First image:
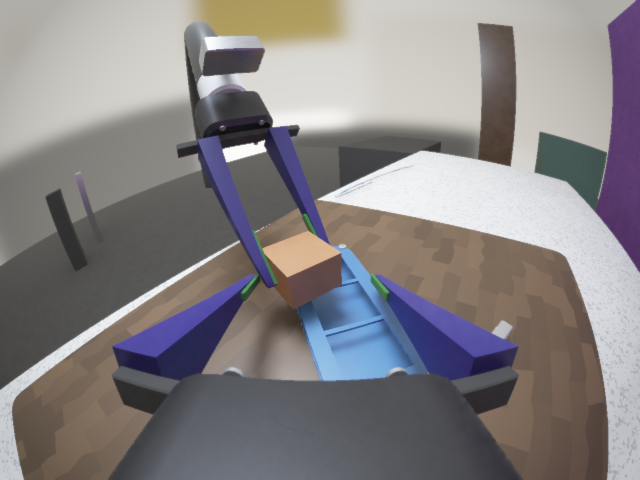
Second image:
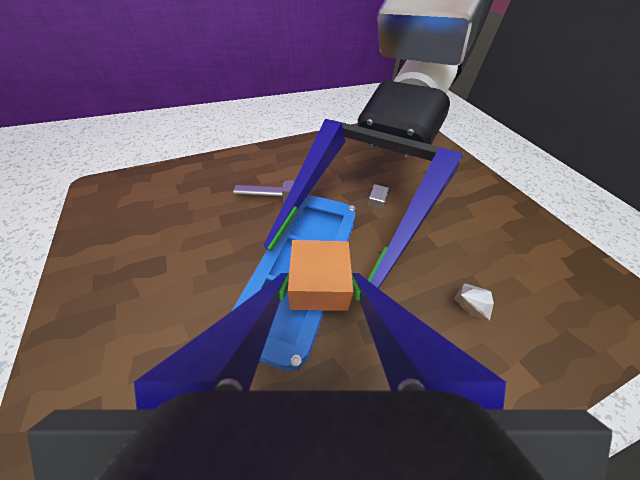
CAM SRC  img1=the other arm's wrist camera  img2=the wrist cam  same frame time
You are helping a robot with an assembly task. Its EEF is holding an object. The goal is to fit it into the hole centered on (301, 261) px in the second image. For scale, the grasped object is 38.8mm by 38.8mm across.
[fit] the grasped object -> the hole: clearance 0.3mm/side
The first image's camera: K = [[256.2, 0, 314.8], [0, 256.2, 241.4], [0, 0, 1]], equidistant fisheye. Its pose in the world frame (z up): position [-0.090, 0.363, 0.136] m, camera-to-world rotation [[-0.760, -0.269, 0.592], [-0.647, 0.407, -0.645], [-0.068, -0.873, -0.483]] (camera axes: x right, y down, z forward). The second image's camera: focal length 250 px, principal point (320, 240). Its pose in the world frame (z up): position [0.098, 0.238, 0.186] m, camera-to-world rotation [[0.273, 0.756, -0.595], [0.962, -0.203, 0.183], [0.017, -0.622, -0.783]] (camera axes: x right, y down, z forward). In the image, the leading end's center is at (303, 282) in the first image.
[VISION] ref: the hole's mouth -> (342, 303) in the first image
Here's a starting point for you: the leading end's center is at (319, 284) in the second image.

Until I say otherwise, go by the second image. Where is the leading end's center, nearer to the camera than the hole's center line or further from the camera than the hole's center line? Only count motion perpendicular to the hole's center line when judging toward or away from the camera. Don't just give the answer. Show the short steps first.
The second image: leading end at (319, 284), hole at (301, 261)
The first image: leading end at (303, 282), hole at (342, 303)
Let g be the gap along the axis, d the offset away from the second image's camera, and s the offset to the right in the second image
s ≈ 13.3 mm
In the second image it looks -17.8 mm out along the axis: 0.56 g + 0.83 d - 0.05 s = -17.8
In the first image it looks 15.1 mm out along the axis: 0.73 g - 0.51 d - 0.45 s = 15.1
Solving: g = 9.8 mm, d = -27.3 mm
So: Nearer
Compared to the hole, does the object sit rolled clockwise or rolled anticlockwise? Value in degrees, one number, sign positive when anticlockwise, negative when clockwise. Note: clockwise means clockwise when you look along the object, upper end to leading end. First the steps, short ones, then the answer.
Across its leading end, its midline runs from (292, 284) to (345, 285)
Matched to the hole, that would run from (294, 276) to (345, 292)
So it's rolled about 19° anticlockwise
So: 19
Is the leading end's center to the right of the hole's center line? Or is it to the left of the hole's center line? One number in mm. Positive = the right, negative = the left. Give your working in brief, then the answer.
Leading end at (319, 284), hole at (301, 261)
Gap along the axis ≈ 9.8 mm
Pushed straight in, it lands at (318, 291)
Its miss has a component of 16.9 px to the right
Scale that way ≈ 1.28 px/mm
Offset = 16.9 / 1.28 = 13.2 mm
So: 13.2
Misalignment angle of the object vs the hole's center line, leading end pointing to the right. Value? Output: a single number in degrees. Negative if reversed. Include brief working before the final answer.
Leading end at (319, 284)
20 mm back along its center line: (320, 269)
If it were straight, that would be at (319, 270)
The difference has a component of 0.7 px to the right
At about 1.52 px/mm, that's 0.7 / 1.52 = 0.5 mm
Its upper end leans asin(0.5 / 20) = 1° that way, so its leading end points to the left
So: -1
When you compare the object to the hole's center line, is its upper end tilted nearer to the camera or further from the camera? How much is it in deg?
1° further
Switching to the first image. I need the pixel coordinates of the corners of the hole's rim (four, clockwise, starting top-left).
(308, 292), (358, 280), (381, 314), (323, 331)
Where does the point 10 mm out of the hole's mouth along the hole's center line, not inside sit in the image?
(342, 292)
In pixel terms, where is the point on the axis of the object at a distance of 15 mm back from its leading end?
(300, 265)
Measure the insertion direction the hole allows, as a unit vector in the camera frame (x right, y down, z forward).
[0.07, 0.87, 0.48]
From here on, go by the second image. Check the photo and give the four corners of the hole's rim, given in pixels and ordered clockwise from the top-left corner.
(288, 237), (331, 249), (315, 289), (268, 274)
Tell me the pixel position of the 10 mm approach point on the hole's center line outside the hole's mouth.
(300, 254)
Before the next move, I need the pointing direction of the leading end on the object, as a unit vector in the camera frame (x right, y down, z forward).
[-0.04, 0.64, 0.77]
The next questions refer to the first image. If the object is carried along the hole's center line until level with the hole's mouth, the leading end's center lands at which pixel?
(304, 292)
